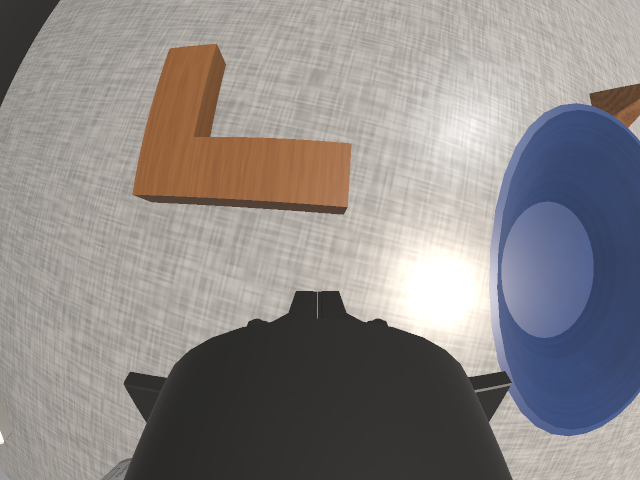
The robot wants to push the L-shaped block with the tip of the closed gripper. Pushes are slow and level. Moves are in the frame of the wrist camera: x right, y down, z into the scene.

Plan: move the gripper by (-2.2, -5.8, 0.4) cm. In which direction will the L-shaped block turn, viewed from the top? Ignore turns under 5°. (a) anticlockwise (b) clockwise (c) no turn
a

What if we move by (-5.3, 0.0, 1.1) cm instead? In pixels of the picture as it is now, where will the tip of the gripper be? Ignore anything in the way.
(209, 293)

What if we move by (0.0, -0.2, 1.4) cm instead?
(317, 289)
